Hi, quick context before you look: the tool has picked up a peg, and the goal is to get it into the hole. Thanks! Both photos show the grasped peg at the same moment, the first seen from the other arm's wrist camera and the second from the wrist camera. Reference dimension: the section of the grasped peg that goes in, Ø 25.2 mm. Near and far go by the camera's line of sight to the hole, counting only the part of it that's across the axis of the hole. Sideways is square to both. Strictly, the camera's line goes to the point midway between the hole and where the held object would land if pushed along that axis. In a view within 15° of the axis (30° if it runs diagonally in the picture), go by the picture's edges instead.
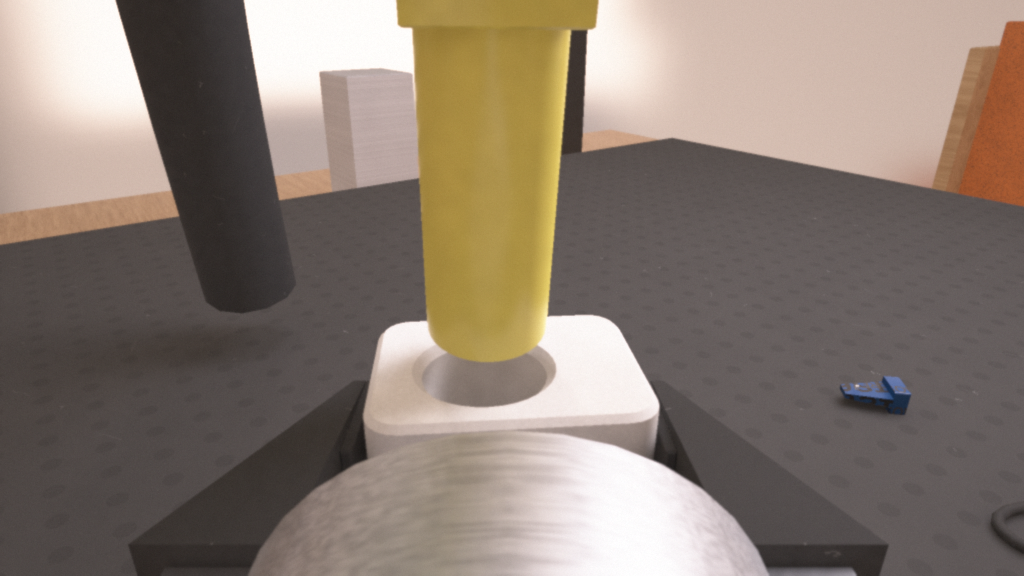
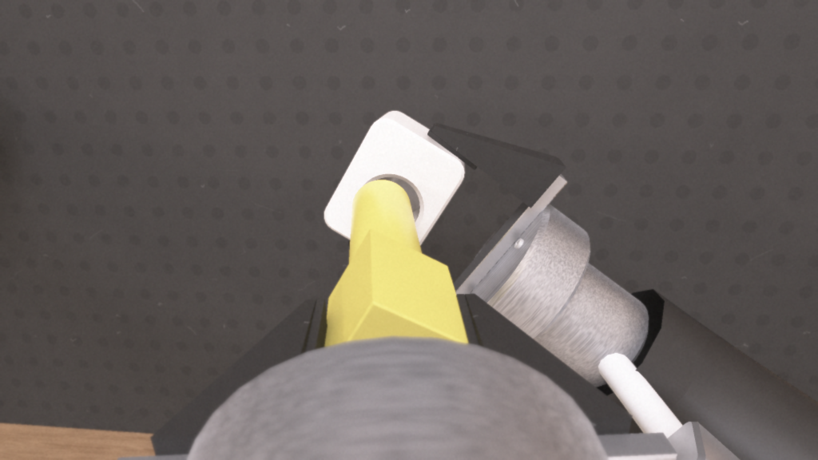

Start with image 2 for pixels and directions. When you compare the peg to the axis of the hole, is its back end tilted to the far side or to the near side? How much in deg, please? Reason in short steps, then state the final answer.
Tip at [381, 207]
50 mm back along its center line: [386, 262]
If it were straight, that would be at [358, 249]
The difference has a component of 0.1 px to the far side
At about 2.7 px/mm, that's 0.1 / 2.7 = 0.0 mm
Its back end leans asin(0.0 / 50) = 0° that way
Final answer: 0°
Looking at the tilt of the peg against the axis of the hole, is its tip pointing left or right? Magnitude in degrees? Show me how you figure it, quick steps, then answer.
Tip at [381, 207]
50 mm back along its center line: [386, 262]
If it were straight, that would be at [358, 249]
The difference has a component of 30.8 px right
At about 2.95 px/mm, that's 30.8 / 2.95 = 10.4 mm
Its back end leans asin(10.4 / 50) = 12° that way, so its tip points left
Final answer: left, 12°
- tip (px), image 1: [486, 322]
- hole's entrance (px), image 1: [484, 366]
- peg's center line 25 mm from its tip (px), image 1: [488, 219]
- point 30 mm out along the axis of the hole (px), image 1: [482, 232]
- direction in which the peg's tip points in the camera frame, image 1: [-0.03, 0.82, 0.58]
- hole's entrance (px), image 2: [389, 207]
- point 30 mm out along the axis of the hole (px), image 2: [379, 229]
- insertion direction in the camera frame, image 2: [0.11, -0.33, 0.94]
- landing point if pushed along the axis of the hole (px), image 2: [384, 202]
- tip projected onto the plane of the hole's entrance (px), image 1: [487, 359]
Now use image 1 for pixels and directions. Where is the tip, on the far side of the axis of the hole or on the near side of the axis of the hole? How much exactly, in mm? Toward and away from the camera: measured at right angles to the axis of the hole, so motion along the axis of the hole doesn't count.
far side, 3.3 mm
